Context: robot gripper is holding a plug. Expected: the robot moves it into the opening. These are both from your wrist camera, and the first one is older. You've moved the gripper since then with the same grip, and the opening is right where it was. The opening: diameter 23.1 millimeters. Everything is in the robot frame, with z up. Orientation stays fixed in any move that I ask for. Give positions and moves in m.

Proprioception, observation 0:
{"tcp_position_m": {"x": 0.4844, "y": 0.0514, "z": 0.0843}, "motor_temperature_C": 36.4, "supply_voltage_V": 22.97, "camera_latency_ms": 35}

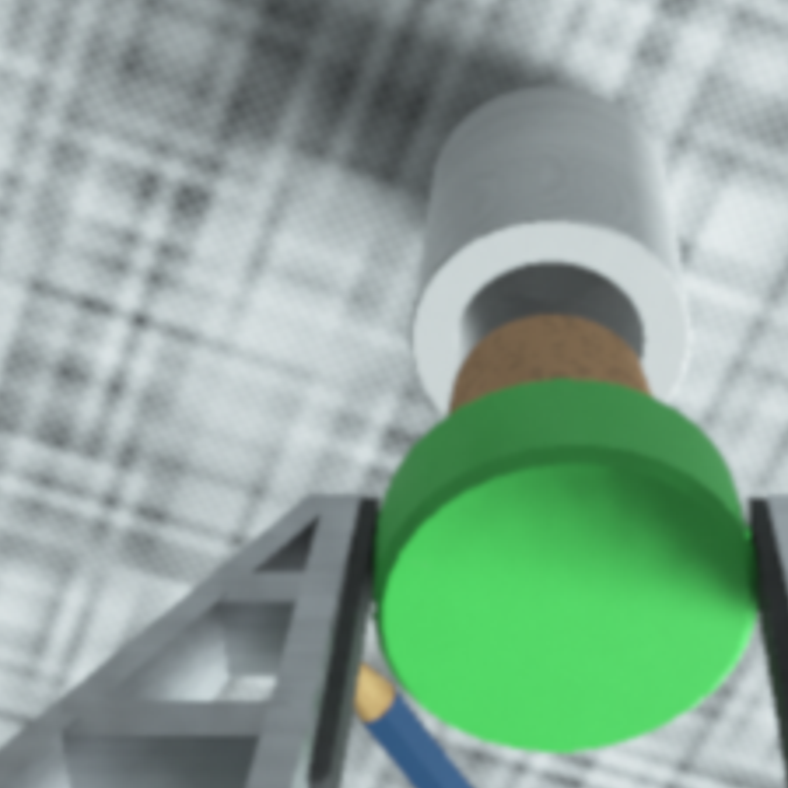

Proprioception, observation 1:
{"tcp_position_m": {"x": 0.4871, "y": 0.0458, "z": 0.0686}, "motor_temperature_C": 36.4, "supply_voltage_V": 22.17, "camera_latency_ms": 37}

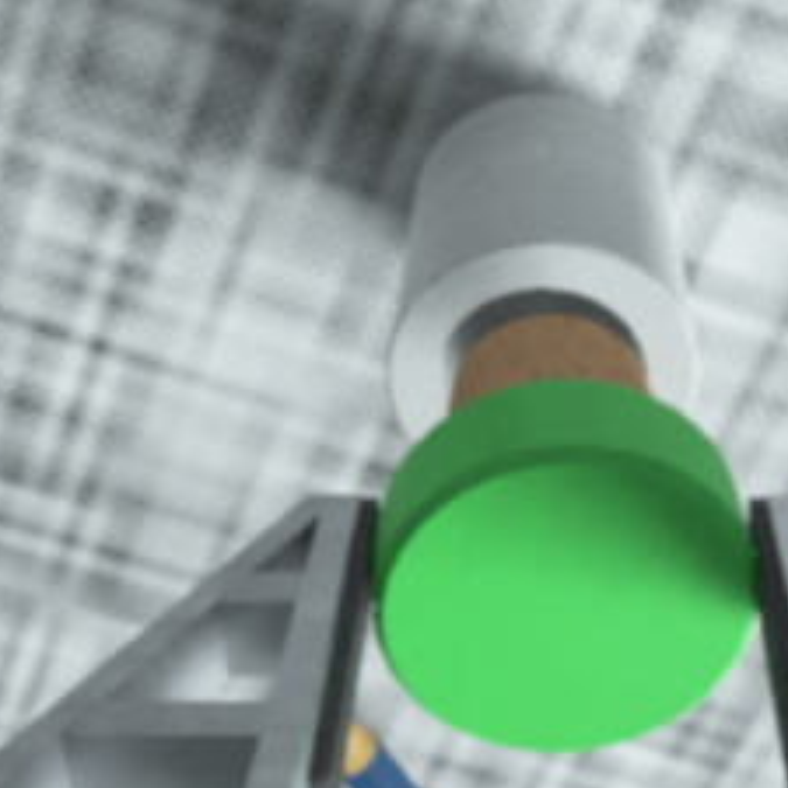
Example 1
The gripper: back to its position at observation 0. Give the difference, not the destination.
{"x": -0.0027, "y": 0.0056, "z": 0.0157}

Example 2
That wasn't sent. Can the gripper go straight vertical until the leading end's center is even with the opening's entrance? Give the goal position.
{"x": 0.4871, "y": 0.0458, "z": 0.0561}

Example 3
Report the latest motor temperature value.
36.4 C
